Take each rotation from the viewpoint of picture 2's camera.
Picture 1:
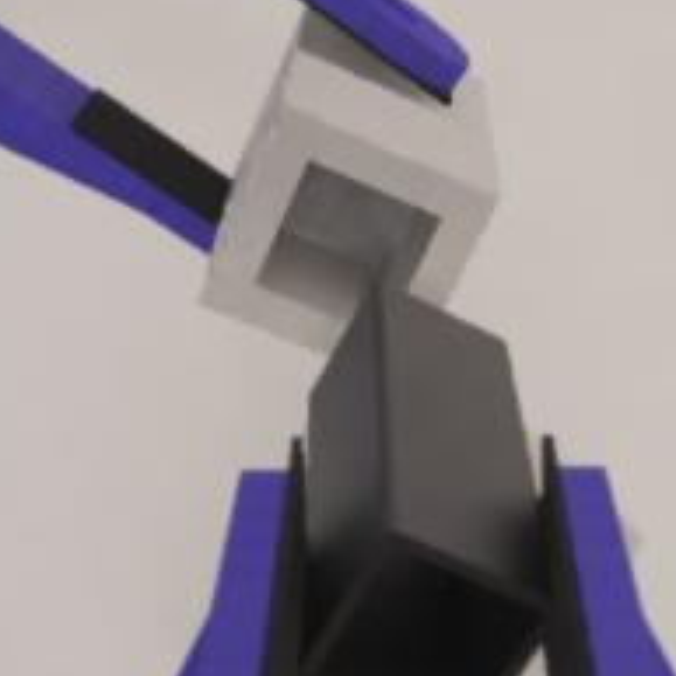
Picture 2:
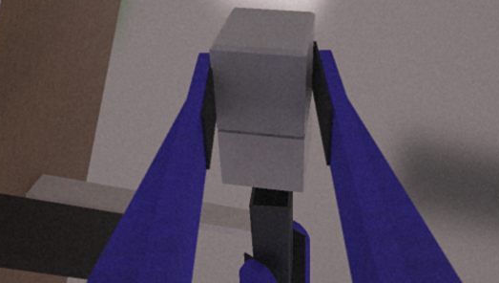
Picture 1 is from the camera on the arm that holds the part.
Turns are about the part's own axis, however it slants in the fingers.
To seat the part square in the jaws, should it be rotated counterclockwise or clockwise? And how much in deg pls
Clockwise, 28.9°

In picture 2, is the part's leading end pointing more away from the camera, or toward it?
Toward
